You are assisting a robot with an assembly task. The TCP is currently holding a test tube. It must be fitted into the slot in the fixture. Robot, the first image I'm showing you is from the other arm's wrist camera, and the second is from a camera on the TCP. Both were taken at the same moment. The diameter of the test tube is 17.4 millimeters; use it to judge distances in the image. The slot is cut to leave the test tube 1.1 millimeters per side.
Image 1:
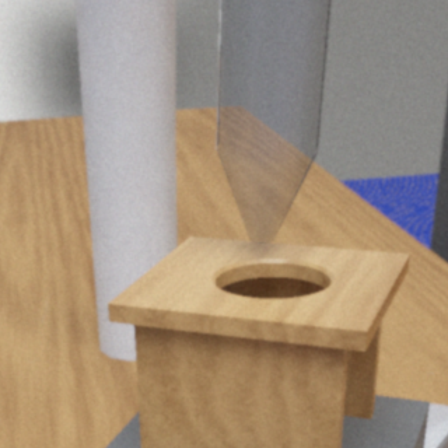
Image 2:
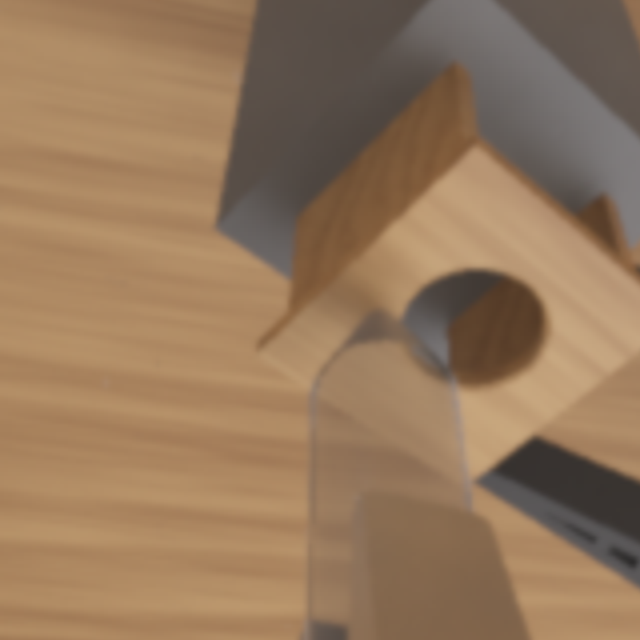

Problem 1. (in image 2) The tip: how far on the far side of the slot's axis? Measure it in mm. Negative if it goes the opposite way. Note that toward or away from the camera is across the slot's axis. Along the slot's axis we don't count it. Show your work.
Image 2: tip at (380, 322), slot at (473, 331)
Image 1: tip at (261, 239), slot at (272, 277)
Let g be the gap along the axis, d the offset away from image 2's camera, and s the offset to the right in image 2
s ≈ -12.1 mm
In image 2 it looks -2.3 mm out along the axis: 0.61 g + 0.79 d + 0.05 s = -2.3
In image 1 it looks 6.7 mm out along the axis: 0.95 g - 0.16 d - 0.28 s = 6.7
Solving: g = 2.8 mm, d = -4.3 mm
Answer: -4.3
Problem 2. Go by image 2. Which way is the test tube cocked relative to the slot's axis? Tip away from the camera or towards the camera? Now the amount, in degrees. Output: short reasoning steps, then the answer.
If it were straight, the test tube would be seen about 37° from end-on
It's seen about 36° from end-on
Its tail end leans 37 - 36 = 1° towards the camera, so its tip points away from the camera
Answer: Away, 1°
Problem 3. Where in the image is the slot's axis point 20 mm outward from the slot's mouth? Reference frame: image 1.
(275, 154)
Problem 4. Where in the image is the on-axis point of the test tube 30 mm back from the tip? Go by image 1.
(272, 56)
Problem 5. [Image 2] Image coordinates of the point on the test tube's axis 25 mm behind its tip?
(387, 453)
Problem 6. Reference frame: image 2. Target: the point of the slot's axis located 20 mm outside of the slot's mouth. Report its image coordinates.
(484, 434)
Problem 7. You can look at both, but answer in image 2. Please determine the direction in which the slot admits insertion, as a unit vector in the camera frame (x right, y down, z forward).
[-0.07, -0.67, 0.74]
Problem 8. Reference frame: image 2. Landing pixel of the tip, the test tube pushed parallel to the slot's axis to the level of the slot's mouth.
(380, 309)
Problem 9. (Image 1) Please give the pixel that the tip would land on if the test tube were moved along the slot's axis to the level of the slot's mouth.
(261, 254)
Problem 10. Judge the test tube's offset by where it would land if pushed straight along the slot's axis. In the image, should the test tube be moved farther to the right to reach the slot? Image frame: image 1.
Yes
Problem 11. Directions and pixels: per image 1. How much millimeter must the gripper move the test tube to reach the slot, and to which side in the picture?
2.0 mm to the right
